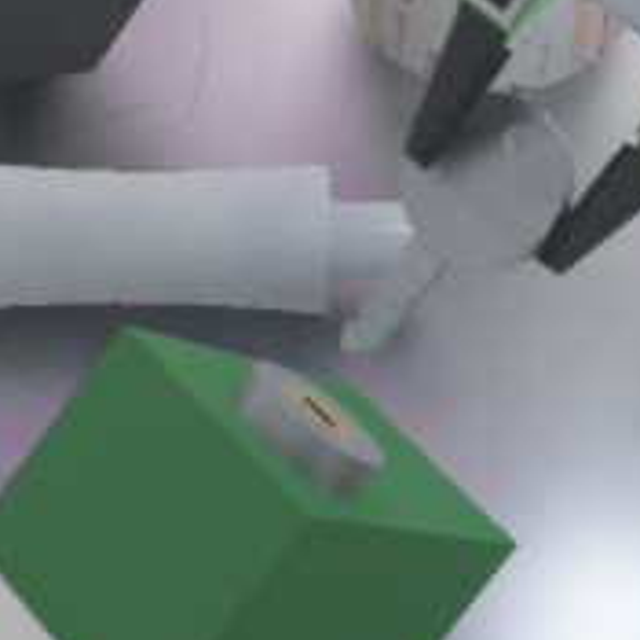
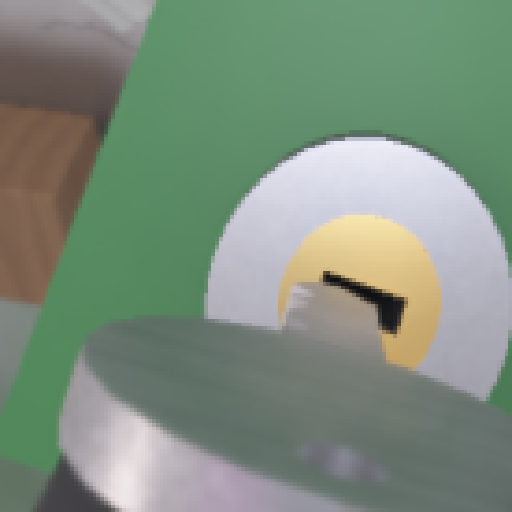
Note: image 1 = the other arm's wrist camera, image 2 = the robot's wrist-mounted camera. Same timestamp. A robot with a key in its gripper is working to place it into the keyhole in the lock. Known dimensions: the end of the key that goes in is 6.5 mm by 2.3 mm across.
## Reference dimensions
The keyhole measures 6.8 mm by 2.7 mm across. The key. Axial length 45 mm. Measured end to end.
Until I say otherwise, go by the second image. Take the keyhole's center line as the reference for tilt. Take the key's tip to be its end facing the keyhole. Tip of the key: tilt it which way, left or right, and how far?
2° to the right
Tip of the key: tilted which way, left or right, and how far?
2° to the left
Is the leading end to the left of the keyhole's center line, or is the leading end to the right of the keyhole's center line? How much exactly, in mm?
Left, 2.4 mm
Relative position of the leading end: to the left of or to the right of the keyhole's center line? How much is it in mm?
Left, 2.4 mm
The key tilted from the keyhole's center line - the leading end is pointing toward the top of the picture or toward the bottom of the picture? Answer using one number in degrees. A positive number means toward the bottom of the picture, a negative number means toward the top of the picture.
-1
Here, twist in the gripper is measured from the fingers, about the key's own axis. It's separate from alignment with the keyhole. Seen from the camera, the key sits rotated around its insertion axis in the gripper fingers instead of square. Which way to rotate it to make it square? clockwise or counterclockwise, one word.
counterclockwise
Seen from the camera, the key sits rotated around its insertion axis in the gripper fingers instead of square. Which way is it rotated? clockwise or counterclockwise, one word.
clockwise
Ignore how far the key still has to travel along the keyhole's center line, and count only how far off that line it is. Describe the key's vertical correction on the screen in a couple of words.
Move it down
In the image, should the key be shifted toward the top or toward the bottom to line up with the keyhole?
Toward the bottom
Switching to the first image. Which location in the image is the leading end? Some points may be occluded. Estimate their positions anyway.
(348, 350)
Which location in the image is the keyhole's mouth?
(319, 412)
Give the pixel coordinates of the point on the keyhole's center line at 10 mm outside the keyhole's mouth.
(360, 358)
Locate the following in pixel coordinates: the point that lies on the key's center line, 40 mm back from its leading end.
(521, 138)
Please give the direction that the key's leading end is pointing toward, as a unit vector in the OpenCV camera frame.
[-0.62, 0.77, 0.16]
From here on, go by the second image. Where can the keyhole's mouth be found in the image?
(360, 302)
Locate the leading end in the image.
(325, 302)
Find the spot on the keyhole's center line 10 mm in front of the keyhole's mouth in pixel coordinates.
(359, 331)
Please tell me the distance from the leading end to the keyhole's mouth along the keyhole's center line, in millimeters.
9.5 mm
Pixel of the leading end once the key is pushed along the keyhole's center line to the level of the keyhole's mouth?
(328, 277)
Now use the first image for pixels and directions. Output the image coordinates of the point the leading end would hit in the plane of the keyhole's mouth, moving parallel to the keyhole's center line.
(309, 400)
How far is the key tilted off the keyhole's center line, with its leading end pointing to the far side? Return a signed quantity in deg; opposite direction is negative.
1
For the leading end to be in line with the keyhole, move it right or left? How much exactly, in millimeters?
Right, 2.2 mm
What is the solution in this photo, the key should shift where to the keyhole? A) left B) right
B
